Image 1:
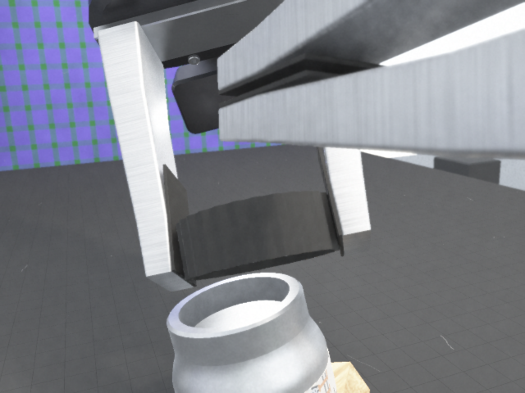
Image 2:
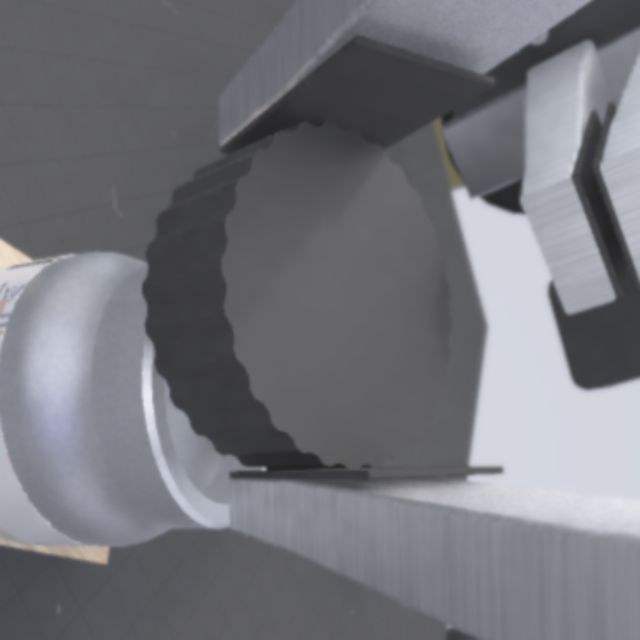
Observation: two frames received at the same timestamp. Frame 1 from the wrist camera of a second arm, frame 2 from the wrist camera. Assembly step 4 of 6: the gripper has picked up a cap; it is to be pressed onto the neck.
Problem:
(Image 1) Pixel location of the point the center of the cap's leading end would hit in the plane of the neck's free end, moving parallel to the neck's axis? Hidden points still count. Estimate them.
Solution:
[270, 292]
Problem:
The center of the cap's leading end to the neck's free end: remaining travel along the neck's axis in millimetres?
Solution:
8.8 mm
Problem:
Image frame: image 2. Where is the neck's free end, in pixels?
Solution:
[225, 394]
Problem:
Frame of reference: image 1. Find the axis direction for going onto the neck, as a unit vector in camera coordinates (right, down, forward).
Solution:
[0.23, 0.96, 0.18]
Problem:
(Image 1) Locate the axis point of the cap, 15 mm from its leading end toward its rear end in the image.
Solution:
[253, 217]
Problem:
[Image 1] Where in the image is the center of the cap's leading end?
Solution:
[263, 265]
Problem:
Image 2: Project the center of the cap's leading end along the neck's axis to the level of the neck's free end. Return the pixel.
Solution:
[222, 322]
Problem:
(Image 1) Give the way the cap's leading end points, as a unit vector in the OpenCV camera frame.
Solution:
[0.20, 0.96, -0.19]
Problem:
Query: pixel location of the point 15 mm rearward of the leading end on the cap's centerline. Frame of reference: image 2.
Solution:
[345, 301]
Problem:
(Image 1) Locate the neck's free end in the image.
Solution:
[234, 299]
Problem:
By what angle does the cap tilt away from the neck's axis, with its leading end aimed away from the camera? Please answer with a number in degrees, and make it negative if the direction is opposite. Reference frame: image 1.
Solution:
-21
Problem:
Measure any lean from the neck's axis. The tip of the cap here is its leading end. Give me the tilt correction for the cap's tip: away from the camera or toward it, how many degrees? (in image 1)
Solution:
Away from the camera, 21°
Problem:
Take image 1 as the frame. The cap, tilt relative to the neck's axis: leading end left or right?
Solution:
left
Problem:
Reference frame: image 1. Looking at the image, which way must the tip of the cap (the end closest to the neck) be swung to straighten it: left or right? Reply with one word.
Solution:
right
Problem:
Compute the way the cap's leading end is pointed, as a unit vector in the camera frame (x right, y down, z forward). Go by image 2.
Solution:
[-0.70, 0.01, 0.71]
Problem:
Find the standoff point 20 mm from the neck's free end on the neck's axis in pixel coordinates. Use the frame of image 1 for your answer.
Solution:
[218, 238]
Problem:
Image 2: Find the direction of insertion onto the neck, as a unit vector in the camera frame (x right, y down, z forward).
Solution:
[-0.91, 0.02, 0.41]
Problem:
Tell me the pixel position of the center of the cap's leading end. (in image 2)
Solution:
[273, 316]
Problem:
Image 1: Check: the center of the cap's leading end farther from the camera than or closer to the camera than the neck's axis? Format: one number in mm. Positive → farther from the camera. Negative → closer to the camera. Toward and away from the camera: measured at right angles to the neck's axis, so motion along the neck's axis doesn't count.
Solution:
-1.7
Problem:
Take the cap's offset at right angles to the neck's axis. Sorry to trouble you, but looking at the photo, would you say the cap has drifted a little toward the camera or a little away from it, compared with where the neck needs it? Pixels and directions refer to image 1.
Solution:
toward
